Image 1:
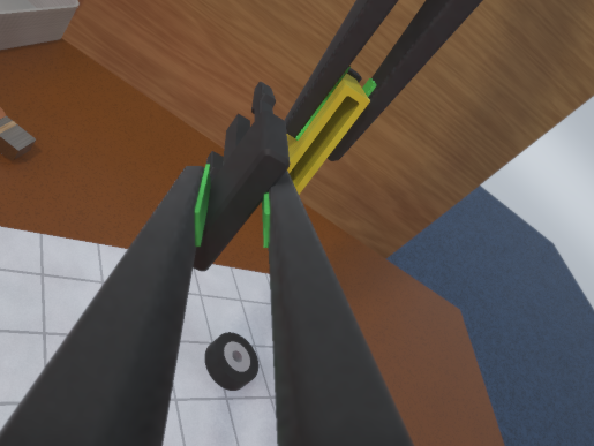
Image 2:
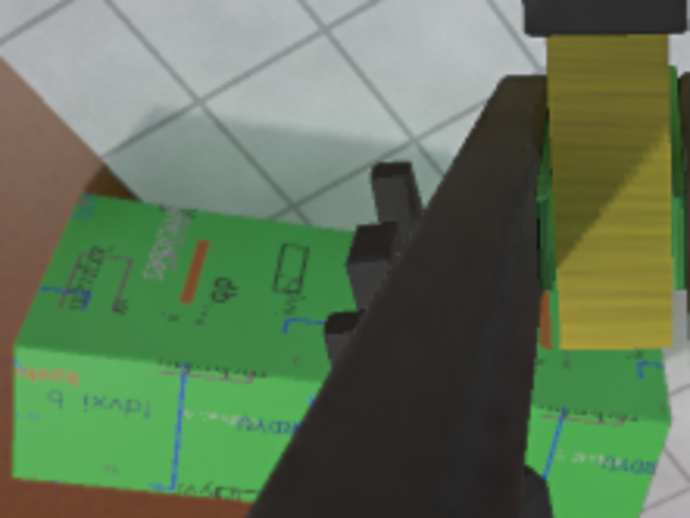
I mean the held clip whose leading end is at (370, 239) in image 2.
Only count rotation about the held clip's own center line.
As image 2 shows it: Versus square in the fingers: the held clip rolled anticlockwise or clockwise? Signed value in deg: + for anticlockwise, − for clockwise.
32
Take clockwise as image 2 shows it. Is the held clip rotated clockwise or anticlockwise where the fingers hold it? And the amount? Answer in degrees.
32° anticlockwise
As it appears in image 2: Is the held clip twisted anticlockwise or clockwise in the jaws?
Anticlockwise
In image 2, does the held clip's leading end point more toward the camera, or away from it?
Toward
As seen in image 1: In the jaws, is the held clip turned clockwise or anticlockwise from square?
Clockwise
